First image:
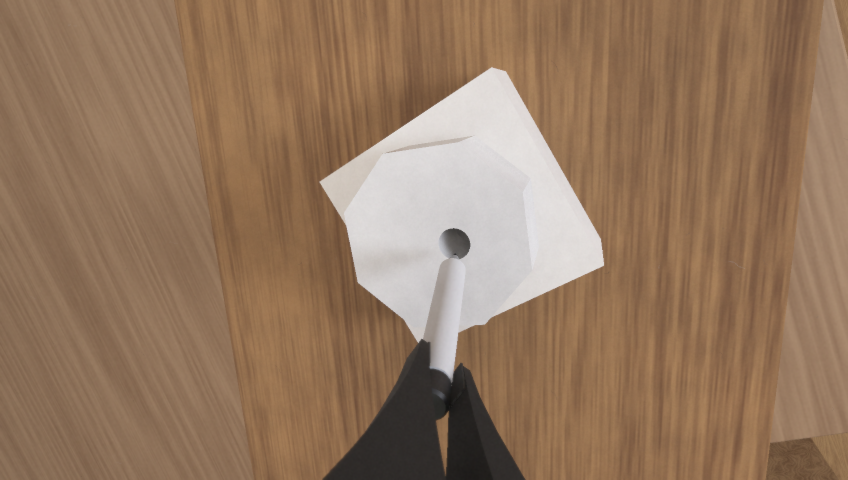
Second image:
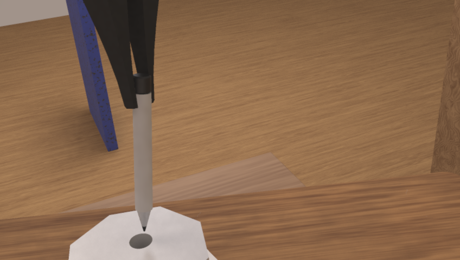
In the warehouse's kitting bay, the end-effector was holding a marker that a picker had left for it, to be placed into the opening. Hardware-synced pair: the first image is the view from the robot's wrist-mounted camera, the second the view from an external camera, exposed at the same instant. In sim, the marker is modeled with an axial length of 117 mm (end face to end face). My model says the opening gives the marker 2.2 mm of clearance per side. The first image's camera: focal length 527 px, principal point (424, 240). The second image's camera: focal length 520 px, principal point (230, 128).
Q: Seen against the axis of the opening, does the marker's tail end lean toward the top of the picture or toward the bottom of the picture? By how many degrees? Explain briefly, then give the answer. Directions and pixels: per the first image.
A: Leading end at (455, 254)
50 mm back along its center line: (446, 301)
If it were straight, that would be at (428, 288)
The difference has a component of 12.0 px toward the bottom of the picture
At about 2.22 px/mm, that's 12.0 / 2.22 = 5.4 mm
Its tail end leans asin(5.4 / 50) = 6° that way, so its leading end points toward the top of the picture
So: 6 degrees down
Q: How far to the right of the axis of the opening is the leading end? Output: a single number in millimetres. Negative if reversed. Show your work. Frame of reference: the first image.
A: Leading end at (455, 254), opening at (454, 244)
Gap along the axis ≈ 7.1 mm
Pushed straight in, it lands at (458, 250)
Its miss has a component of 4.1 px to the right
Scale that way ≈ 1.88 px/mm
Offset = 4.1 / 1.88 = 2.2 mm
So: 2.2
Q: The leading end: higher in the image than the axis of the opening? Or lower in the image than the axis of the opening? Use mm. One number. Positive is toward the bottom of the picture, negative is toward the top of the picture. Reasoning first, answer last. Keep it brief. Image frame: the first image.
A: Leading end at (455, 254), opening at (454, 244)
Gap along the axis ≈ 7.1 mm
Pushed straight in, it lands at (458, 250)
Its miss has a component of 6.2 px toward the bottom of the picture
Scale that way ≈ 1.84 px/mm
Offset = 6.2 / 1.84 = 3.4 mm
So: 3.4
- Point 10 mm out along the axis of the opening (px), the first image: (449, 249)
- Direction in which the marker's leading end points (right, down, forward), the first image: [0.12, -0.37, 0.92]
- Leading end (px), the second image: (144, 231)
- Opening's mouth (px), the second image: (140, 240)
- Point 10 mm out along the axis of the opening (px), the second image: (138, 230)
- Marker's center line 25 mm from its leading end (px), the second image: (143, 200)
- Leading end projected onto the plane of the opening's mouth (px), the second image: (145, 238)
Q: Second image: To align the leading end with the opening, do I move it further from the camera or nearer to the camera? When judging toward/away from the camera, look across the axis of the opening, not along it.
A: Nearer
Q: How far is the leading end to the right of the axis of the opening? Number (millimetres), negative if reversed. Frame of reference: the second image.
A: 3.8
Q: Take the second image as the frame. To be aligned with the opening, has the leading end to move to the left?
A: Yes
